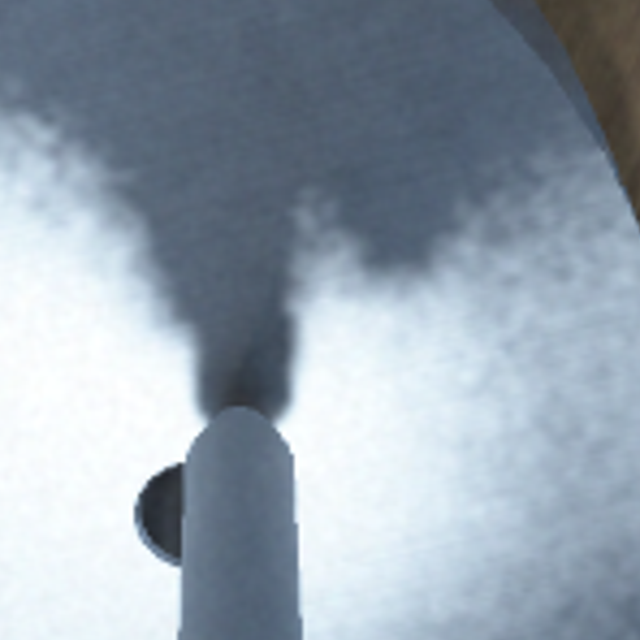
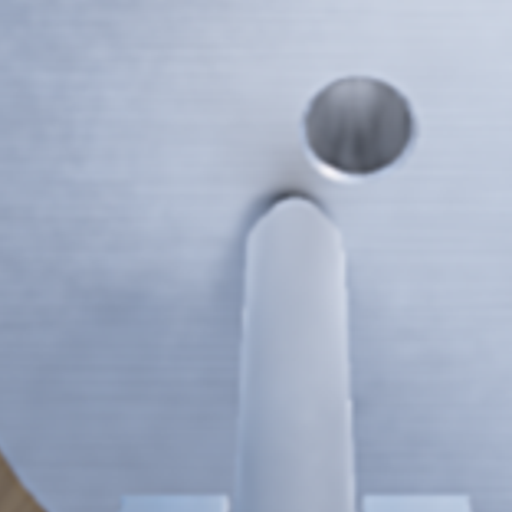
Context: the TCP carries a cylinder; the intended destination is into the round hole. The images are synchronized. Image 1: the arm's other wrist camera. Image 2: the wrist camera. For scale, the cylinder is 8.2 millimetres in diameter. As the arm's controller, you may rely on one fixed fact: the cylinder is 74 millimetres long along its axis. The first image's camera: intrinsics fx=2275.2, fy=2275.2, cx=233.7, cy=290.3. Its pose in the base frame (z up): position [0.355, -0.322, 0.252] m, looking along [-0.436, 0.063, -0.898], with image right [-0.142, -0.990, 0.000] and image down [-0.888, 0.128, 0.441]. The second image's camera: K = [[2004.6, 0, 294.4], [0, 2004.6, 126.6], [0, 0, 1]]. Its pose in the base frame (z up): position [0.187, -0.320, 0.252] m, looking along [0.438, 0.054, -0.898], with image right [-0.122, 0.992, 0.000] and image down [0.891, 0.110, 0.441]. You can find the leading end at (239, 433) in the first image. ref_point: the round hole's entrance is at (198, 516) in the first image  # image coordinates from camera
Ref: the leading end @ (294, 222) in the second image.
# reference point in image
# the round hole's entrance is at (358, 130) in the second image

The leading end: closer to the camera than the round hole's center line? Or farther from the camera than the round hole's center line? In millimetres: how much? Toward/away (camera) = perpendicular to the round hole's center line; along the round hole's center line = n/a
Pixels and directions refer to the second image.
farther, 7.5 mm
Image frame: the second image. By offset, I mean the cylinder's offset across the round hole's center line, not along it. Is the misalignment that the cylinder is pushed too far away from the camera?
Yes
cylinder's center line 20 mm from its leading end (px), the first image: (240, 578)
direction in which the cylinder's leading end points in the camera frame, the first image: [0.00, -0.44, 0.90]
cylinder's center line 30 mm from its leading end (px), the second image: (294, 422)
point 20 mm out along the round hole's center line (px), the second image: (366, 246)
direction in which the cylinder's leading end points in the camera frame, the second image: [0.00, -0.44, 0.90]
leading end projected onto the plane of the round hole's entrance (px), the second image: (294, 209)
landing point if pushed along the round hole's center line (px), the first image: (239, 418)
